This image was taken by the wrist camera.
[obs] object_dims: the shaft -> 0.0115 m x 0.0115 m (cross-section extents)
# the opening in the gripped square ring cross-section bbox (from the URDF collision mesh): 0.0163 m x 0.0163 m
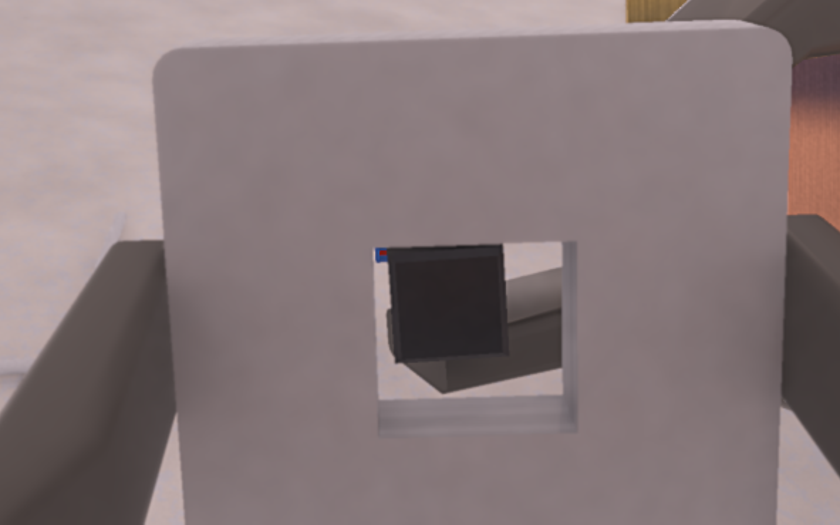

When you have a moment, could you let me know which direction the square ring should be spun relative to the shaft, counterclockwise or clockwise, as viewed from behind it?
Counterclockwise

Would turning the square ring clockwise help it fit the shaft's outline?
No.

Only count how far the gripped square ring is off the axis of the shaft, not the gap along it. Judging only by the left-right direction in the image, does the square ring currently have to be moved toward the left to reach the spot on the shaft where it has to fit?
Yes

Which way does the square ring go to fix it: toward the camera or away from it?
Away from the camera, 3.6 mm.
